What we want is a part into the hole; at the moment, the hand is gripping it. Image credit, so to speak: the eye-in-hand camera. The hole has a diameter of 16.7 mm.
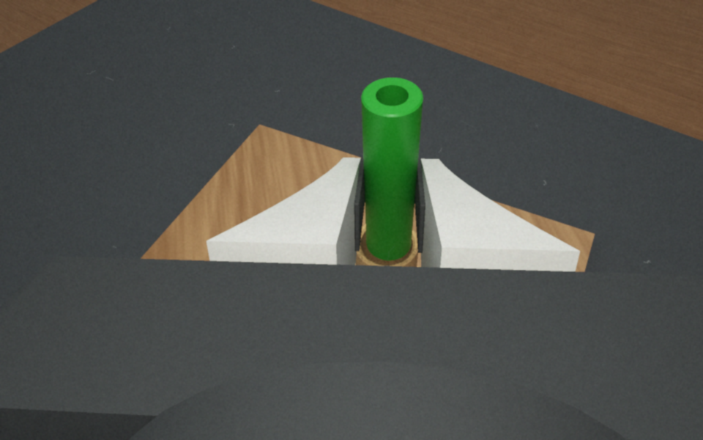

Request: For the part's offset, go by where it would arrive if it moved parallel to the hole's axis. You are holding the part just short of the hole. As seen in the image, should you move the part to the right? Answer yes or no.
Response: No
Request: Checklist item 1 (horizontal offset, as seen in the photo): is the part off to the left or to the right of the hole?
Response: Right
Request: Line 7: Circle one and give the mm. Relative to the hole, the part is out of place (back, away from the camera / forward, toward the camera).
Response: Forward, toward the camera, 0.8 mm
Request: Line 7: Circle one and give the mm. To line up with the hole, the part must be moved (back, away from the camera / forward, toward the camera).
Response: Back, away from the camera, 0.8 mm
